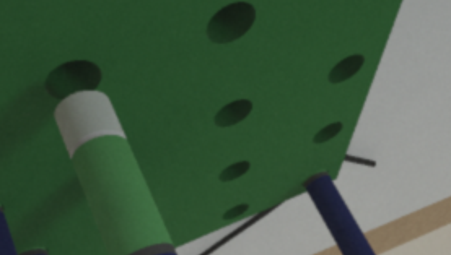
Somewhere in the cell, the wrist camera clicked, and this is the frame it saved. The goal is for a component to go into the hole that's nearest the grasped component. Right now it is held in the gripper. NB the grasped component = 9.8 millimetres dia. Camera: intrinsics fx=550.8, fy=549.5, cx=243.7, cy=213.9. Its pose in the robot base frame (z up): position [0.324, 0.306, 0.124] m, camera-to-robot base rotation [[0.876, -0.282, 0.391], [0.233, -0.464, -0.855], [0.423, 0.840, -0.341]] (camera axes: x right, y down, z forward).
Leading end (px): x=80, y=105
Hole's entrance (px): x=73, y=80
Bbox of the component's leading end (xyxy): [58, 90, 102, 119]
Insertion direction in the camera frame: [-0.42, -0.84, 0.34]
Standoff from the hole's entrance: 6 mm
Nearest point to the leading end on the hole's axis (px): x=85, y=108
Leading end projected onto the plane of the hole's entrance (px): x=69, y=77
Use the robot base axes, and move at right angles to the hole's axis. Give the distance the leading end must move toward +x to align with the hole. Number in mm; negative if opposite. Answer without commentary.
+1
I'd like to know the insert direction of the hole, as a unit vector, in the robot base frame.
[0.00, 0.00, -1.00]
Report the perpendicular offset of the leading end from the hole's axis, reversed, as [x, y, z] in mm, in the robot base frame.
[0.8, -1.1, 0.0]
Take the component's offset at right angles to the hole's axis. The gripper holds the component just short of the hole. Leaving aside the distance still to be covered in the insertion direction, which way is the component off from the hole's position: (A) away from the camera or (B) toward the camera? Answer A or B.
B
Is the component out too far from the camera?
No
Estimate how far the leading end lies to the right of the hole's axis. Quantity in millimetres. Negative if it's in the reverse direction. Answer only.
-1
